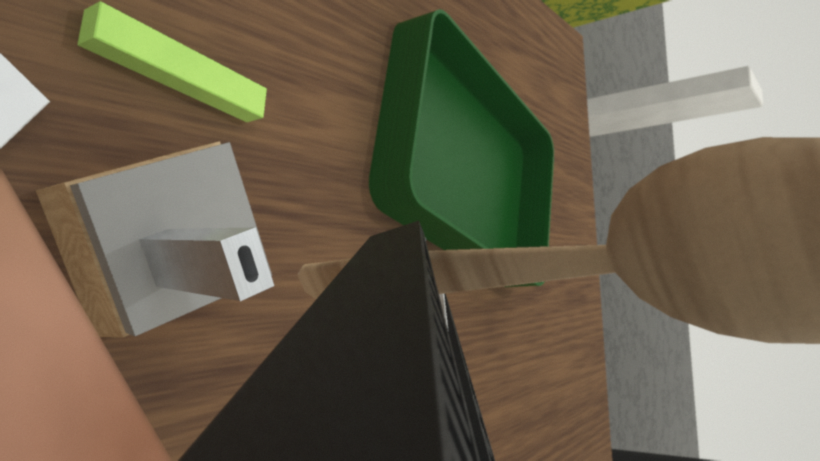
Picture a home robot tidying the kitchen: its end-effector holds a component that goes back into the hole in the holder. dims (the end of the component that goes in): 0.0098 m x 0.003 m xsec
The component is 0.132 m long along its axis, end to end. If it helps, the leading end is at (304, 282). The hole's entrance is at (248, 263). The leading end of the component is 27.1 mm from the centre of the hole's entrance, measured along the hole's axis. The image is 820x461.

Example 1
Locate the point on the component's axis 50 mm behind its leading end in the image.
(432, 272)
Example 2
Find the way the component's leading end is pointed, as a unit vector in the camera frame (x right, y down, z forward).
[-0.63, 0.10, 0.77]
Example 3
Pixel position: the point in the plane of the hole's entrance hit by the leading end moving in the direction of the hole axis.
(253, 277)
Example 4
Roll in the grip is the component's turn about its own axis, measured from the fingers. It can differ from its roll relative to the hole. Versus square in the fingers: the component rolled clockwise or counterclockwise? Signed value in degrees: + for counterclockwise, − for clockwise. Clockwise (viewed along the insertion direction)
-1.5
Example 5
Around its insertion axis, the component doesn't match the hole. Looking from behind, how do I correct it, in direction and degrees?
Clockwise by 6.8°
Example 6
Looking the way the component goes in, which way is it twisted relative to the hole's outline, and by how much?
Counterclockwise, 6.8°
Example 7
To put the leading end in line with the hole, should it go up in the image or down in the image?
Up
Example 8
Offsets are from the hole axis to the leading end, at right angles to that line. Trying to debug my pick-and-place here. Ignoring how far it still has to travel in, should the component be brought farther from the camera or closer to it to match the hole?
Closer
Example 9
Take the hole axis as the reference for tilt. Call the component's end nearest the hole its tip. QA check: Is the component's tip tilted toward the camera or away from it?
The tip is tilted 2.8° away from the camera.
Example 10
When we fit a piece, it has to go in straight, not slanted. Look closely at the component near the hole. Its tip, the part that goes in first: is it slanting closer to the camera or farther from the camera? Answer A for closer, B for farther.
B
